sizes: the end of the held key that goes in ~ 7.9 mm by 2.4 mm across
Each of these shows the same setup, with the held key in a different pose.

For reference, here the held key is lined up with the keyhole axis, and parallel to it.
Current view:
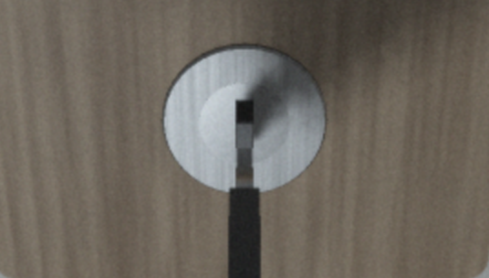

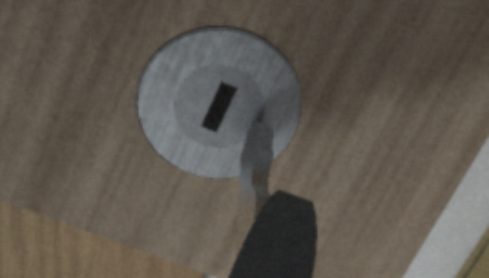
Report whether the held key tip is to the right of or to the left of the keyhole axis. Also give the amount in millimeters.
5.9 mm right
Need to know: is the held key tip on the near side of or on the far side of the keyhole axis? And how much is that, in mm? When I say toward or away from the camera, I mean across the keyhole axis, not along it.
3.1 mm to the far side
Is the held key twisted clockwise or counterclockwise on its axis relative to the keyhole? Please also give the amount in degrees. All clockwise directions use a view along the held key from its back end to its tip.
2 degrees counterclockwise
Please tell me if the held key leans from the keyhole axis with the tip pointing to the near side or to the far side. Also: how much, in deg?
0 degrees
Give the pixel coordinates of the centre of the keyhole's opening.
(219, 107)

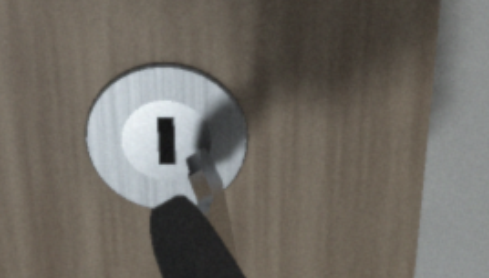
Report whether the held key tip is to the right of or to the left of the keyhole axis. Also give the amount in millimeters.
5.7 mm right
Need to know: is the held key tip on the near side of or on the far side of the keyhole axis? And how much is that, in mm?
1.4 mm to the far side
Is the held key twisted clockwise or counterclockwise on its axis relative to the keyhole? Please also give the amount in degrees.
29 degrees counterclockwise
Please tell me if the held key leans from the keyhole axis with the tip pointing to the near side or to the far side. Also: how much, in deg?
7 degrees to the far side
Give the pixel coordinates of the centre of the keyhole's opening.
(166, 141)

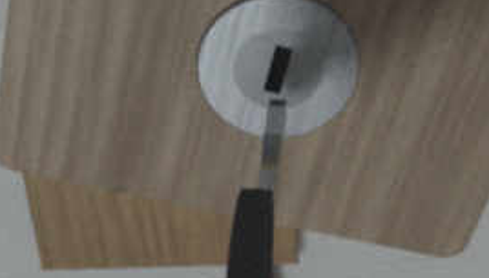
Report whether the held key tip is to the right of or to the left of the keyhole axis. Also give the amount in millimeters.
0.1 mm right
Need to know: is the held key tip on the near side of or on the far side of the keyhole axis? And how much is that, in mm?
2.5 mm to the far side
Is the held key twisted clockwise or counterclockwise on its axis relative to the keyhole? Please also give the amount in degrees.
13 degrees counterclockwise
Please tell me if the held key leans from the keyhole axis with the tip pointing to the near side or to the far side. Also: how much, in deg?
1 degree to the far side
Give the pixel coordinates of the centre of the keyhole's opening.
(277, 69)

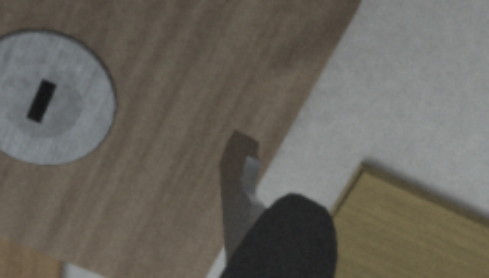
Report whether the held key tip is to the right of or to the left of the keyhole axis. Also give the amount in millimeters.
32.0 mm right
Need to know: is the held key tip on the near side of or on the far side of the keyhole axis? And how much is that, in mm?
10.3 mm to the near side
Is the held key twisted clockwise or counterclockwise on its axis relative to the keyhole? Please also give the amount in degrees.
5 degrees clockwise
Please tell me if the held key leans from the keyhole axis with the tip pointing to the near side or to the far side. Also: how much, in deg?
4 degrees to the far side
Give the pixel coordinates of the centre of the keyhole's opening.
(41, 101)

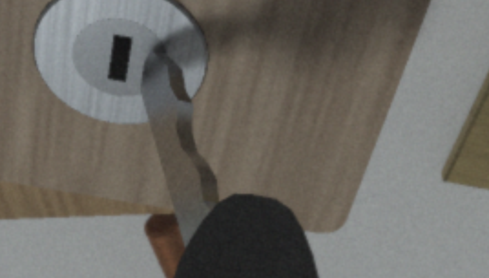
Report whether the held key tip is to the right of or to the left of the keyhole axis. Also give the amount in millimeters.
4.9 mm right
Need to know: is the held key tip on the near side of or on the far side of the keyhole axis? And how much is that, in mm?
1.7 mm to the near side
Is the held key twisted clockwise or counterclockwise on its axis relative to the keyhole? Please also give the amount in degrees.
17 degrees clockwise
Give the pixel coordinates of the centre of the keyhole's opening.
(120, 58)

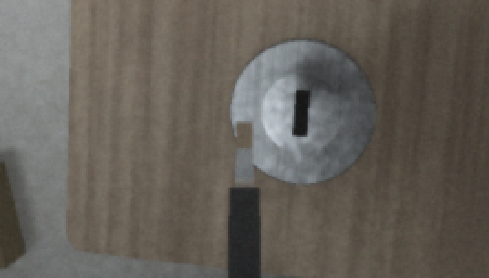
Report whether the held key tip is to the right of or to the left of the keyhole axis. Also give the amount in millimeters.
6.3 mm left
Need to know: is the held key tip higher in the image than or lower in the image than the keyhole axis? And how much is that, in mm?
1.2 mm higher
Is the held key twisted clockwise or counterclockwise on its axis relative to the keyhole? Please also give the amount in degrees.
2 degrees counterclockwise
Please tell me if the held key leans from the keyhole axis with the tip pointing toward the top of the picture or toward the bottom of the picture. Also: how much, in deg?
16 degrees up
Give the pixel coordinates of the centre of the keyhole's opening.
(301, 113)

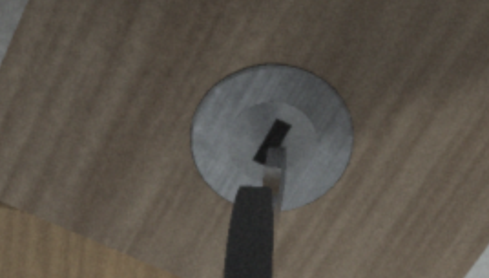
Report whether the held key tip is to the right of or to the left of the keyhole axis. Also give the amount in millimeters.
1.0 mm right
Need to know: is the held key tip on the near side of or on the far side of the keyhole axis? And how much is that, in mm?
1.9 mm to the far side
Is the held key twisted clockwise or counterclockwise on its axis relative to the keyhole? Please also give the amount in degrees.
27 degrees counterclockwise
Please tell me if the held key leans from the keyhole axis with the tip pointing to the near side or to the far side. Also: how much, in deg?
6 degrees to the far side
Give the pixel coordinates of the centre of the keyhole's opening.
(271, 142)
